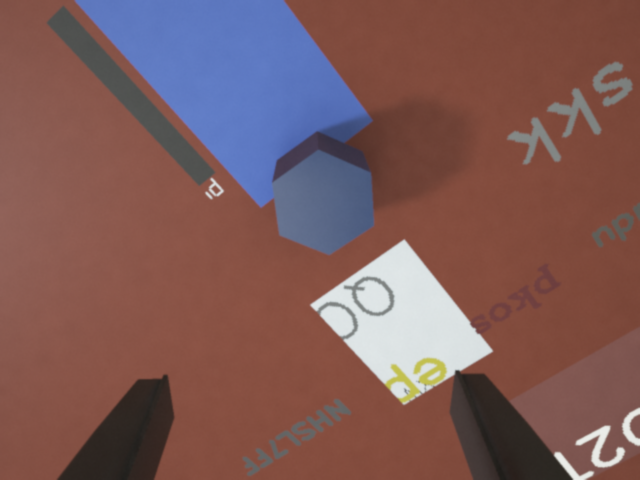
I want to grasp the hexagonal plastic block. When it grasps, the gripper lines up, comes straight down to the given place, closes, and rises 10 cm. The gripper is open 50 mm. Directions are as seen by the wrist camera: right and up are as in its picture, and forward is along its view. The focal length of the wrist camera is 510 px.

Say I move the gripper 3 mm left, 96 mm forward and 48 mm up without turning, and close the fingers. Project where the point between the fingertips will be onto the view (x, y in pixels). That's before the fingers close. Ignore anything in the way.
(306, 184)

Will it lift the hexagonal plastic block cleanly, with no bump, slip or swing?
Yes.

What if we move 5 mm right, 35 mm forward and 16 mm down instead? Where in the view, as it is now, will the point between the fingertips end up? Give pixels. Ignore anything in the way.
(336, 414)

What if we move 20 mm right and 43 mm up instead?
(426, 155)

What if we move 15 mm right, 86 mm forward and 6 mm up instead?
(358, 301)

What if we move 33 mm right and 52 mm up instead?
(496, 101)

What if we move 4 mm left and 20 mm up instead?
(291, 281)

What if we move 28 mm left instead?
(154, 393)

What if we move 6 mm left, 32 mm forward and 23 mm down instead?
(289, 447)

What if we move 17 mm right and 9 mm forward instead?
(401, 380)
